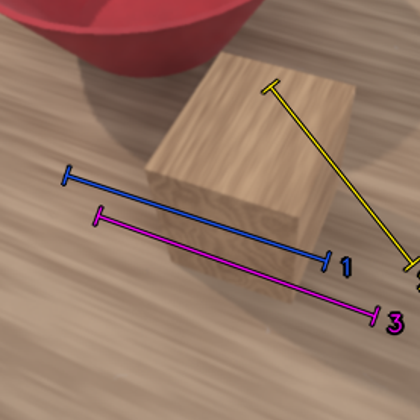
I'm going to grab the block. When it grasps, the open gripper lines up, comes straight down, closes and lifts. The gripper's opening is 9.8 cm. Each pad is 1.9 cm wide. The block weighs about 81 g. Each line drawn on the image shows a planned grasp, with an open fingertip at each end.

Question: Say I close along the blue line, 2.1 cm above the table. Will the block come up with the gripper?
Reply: Yes
